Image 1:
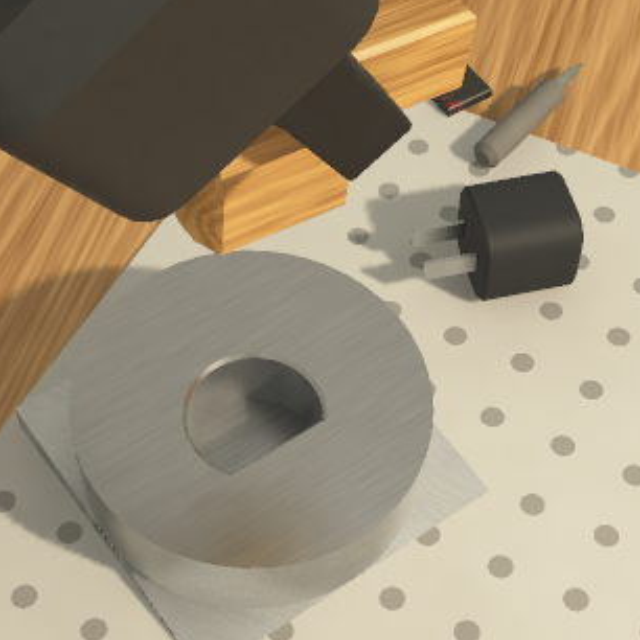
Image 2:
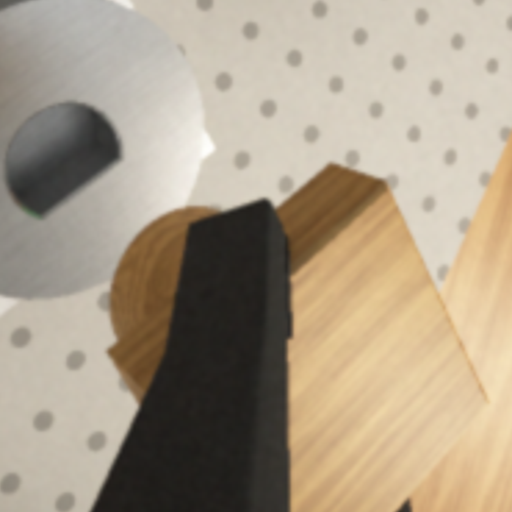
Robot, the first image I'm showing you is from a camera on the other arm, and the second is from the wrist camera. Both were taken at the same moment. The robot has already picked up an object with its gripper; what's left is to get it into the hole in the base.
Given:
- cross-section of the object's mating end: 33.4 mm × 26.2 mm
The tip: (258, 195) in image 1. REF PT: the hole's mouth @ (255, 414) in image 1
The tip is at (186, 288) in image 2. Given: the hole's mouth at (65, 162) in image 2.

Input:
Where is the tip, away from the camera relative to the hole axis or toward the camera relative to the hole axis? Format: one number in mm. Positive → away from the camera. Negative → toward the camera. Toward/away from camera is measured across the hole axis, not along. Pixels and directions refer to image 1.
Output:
0
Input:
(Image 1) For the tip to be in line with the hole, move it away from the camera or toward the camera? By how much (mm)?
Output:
0 mm
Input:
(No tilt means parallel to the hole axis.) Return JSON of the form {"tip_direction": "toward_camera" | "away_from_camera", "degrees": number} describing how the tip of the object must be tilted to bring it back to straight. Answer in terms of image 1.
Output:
{"tip_direction": "away_from_camera", "degrees": 6}
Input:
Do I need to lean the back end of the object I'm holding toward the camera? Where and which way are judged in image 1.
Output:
Yes.
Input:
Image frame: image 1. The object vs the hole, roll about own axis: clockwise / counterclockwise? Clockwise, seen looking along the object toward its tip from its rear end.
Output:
Clockwise
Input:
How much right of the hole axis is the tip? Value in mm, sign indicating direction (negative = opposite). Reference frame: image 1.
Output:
0
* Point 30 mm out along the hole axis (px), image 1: (256, 351)
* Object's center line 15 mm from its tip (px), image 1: (262, 137)
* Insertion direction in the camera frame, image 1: [-0.08, 0.44, 0.90]
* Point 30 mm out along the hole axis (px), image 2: (98, 196)
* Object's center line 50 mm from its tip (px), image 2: (335, 395)
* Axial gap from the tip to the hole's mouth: 86 mm
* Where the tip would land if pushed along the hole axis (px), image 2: (65, 161)
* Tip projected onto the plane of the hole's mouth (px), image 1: (255, 414)
